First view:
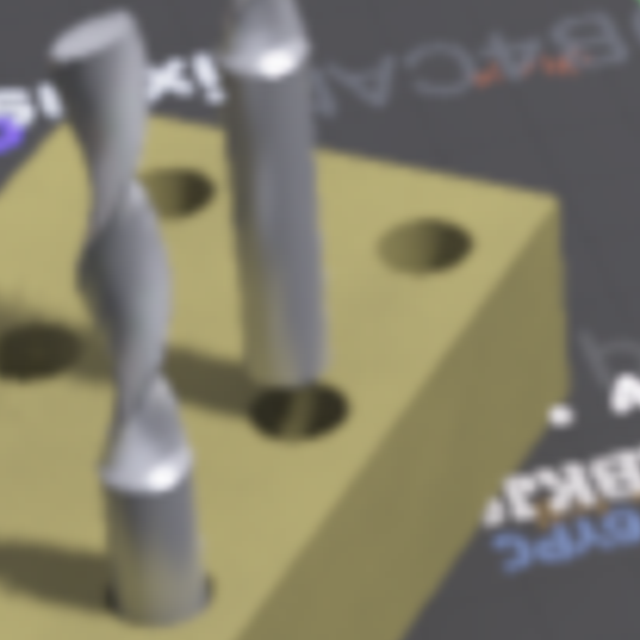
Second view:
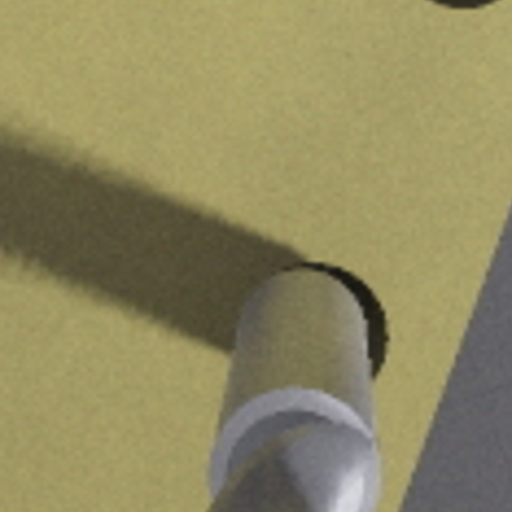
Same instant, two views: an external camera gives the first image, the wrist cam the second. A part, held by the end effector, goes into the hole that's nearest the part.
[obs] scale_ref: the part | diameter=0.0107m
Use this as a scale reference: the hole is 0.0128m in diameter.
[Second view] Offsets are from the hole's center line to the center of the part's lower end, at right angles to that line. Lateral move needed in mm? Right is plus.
1 mm
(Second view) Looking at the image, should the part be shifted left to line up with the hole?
No
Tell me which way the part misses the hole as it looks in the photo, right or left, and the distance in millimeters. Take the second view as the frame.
Left, 1 millimeter
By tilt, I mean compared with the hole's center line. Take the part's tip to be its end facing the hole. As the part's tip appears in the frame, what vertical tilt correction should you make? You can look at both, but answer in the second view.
Tip tilted up
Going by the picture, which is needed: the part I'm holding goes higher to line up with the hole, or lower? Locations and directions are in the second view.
lower
